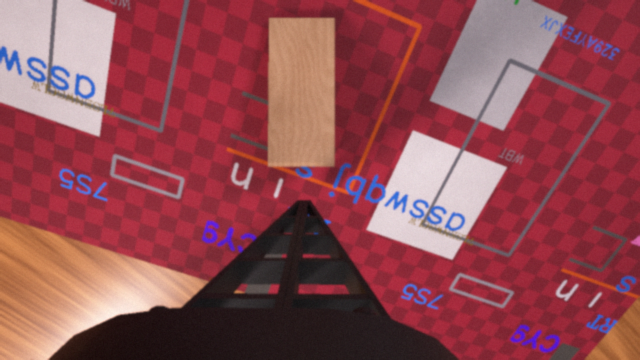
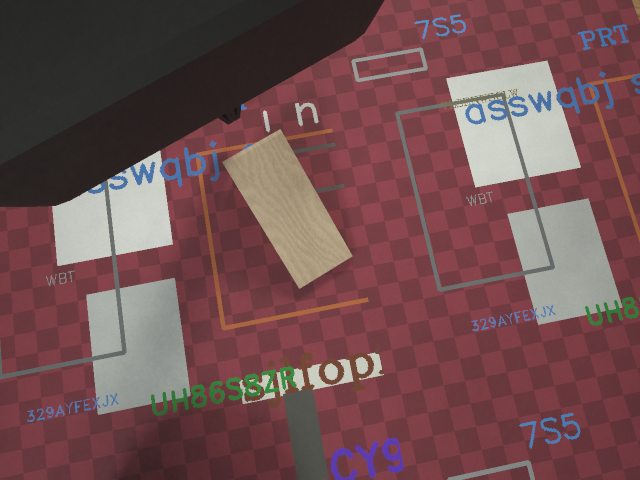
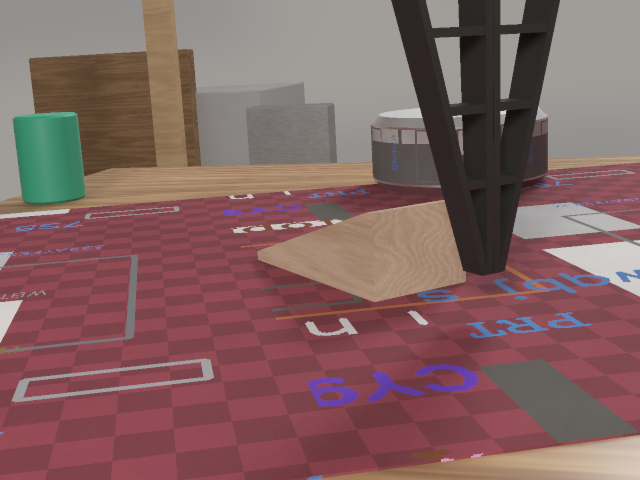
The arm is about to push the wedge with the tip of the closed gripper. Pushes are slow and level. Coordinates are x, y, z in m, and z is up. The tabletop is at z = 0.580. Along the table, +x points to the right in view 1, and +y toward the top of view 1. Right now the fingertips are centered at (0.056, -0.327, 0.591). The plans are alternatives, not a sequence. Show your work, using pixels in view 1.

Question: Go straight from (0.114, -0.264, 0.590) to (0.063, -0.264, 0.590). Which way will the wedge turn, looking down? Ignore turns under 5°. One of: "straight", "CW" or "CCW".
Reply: Center of mass: (302, 110)
Path: (419, 85) to (317, 85)
Looking along the push, its line passes 0.012 m right of the center of mass.
Pushing on the right turns it counterclockwise.
Answer: CCW

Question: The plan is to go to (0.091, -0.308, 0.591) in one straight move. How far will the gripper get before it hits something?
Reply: Path of the gripper's tip: (304, 206) to (368, 172)
Height above the table: 0.011 m to 0.011 m
Nothing is in the way.
Answer: All the way

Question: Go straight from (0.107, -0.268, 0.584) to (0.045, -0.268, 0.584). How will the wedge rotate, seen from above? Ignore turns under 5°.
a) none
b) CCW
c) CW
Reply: Center of mass: (302, 110)
Path: (401, 96) to (281, 96)
Looking along the push, its line passes 0.007 m right of the center of mass.
Pushing on the right turns it counterclockwise.
Answer: b
